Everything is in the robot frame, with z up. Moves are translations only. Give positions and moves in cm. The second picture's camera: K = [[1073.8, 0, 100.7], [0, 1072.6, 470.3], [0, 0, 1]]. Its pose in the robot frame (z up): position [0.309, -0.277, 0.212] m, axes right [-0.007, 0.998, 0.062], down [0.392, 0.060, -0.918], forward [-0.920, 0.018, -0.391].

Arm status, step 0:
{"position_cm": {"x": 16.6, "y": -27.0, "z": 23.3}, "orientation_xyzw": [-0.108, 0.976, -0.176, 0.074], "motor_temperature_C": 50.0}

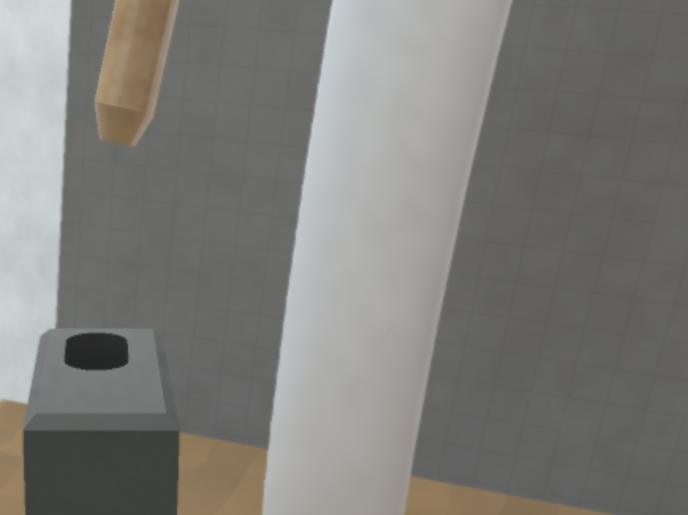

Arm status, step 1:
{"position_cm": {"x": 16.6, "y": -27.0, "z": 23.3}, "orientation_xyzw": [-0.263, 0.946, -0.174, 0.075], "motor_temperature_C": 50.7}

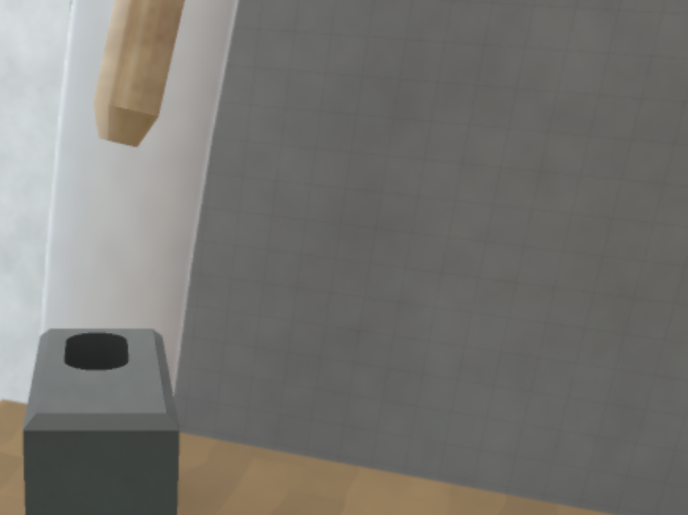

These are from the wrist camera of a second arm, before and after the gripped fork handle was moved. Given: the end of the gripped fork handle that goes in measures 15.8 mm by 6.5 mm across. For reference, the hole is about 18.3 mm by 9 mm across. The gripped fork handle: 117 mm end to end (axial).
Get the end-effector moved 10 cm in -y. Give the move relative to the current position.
{"x": 0.0, "y": -10.0, "z": 0.0}
